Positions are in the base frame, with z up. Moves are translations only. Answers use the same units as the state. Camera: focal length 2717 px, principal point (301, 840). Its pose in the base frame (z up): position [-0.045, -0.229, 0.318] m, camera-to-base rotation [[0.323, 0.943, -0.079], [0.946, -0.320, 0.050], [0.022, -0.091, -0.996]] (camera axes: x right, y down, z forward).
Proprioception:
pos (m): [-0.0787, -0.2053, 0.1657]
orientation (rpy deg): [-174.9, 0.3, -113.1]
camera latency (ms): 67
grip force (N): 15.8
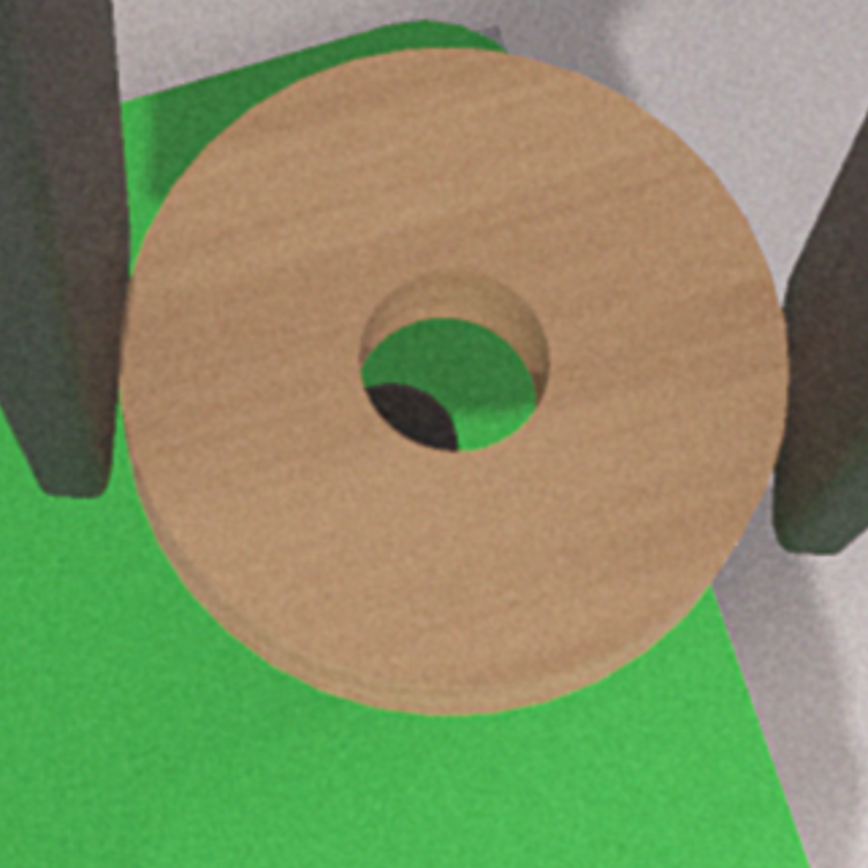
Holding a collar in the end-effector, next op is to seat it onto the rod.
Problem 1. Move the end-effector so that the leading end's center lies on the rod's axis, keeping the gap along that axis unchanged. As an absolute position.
[-0.0781, -0.2087, 0.1658]
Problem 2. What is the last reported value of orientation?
[-174.9, 0.3, -113.1]
